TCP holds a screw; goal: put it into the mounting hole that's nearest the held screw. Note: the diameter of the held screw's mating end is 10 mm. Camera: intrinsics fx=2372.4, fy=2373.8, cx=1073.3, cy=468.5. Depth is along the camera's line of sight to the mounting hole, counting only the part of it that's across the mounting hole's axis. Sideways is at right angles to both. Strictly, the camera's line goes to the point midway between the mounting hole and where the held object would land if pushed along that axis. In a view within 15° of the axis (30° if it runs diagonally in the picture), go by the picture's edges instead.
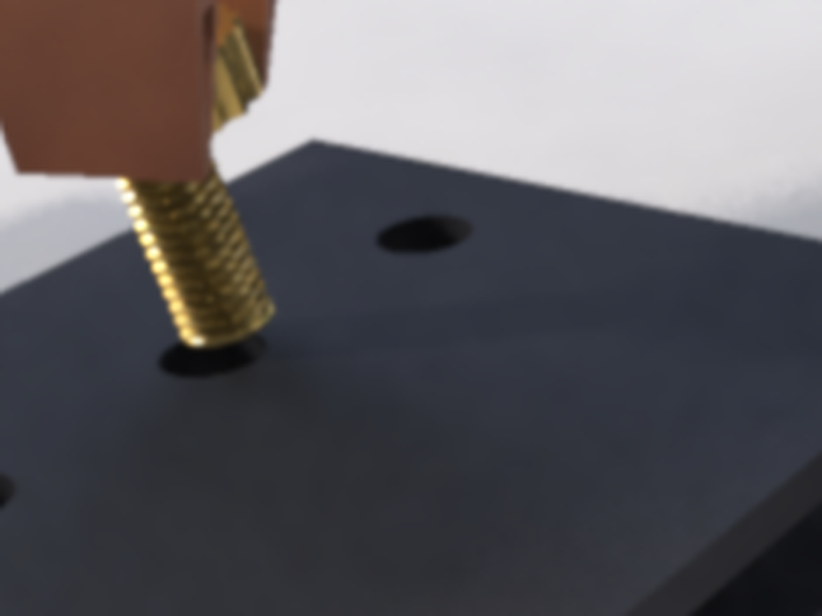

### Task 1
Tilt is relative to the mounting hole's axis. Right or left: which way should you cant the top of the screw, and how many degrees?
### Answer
Right, 8 degrees
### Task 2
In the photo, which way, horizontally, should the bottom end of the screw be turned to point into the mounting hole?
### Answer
Left
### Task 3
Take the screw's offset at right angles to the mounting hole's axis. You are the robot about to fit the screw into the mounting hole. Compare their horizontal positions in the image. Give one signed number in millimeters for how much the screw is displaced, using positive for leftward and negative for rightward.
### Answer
-2 mm
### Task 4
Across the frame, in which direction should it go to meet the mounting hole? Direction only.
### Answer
left
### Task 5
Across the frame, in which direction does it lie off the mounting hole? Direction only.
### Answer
right
